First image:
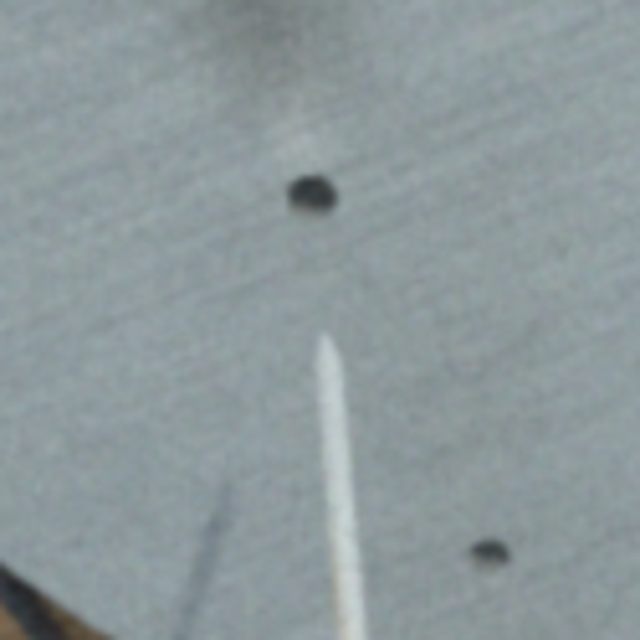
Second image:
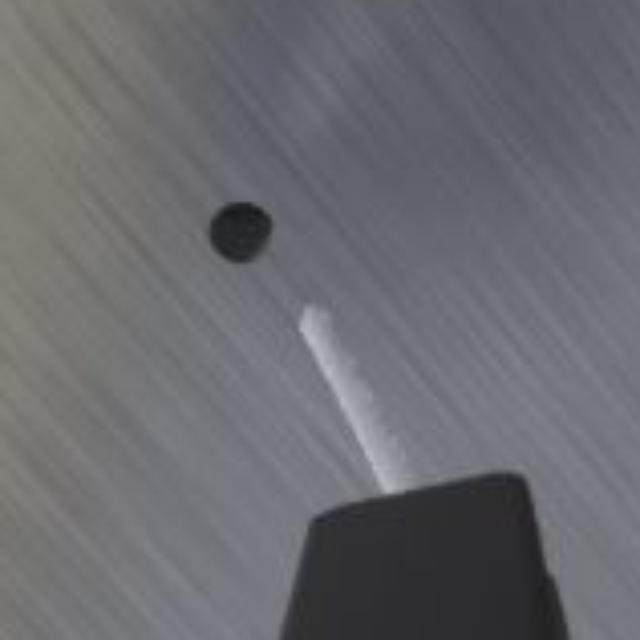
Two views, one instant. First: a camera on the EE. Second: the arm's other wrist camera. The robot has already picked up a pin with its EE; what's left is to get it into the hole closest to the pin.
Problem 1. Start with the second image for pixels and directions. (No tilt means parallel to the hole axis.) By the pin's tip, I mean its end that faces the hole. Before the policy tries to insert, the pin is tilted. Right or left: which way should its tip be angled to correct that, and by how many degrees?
Right, 11 degrees
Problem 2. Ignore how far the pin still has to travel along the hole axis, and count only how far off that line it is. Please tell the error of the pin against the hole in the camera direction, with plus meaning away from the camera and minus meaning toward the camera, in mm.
-1.5 mm
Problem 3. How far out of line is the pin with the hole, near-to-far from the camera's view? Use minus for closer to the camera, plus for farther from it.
-1.5 mm
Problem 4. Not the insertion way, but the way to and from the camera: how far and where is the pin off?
1.5 mm too close to the camera
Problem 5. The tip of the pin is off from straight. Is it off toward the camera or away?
away
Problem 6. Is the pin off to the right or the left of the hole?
It's off to the right.
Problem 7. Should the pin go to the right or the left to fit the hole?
It should go to the left.
